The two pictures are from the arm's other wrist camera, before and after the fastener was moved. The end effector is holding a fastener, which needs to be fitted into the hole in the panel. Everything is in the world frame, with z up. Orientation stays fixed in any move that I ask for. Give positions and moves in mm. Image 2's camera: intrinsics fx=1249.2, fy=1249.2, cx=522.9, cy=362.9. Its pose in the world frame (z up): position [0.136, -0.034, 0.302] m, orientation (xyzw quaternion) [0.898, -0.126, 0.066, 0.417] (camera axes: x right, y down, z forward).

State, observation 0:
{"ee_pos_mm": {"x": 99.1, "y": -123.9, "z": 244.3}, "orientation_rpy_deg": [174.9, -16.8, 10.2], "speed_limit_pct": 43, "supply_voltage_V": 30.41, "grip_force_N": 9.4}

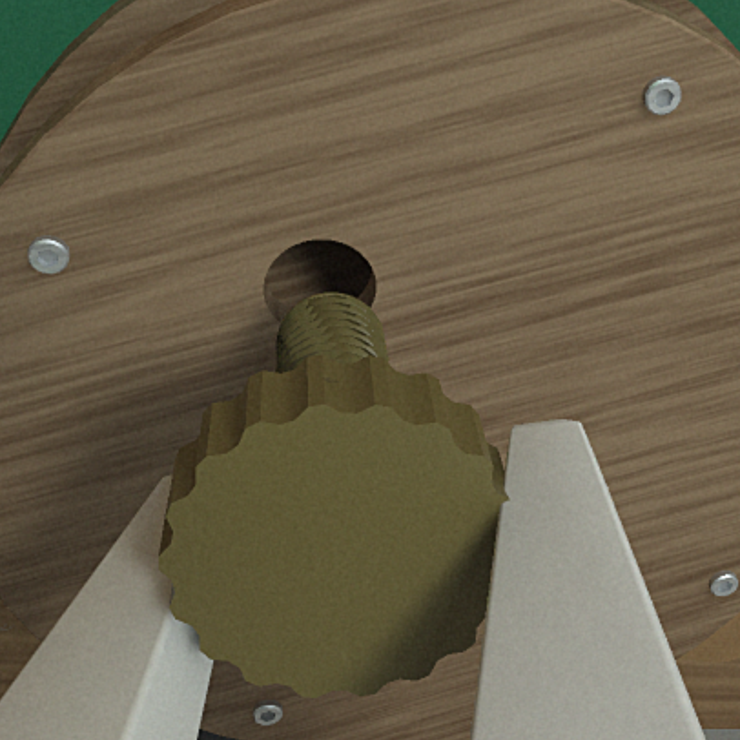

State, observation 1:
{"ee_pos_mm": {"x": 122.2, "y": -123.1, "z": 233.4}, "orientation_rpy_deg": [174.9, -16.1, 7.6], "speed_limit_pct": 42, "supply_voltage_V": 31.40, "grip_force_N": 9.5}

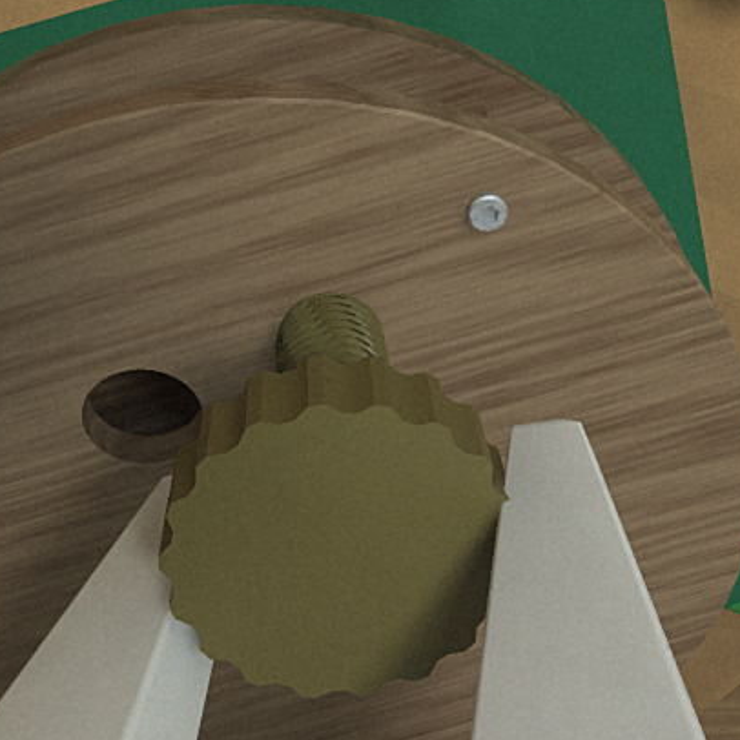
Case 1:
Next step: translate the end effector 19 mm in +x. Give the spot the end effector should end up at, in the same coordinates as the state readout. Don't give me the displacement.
{"x": 141.2, "y": -123.1, "z": 233.4}
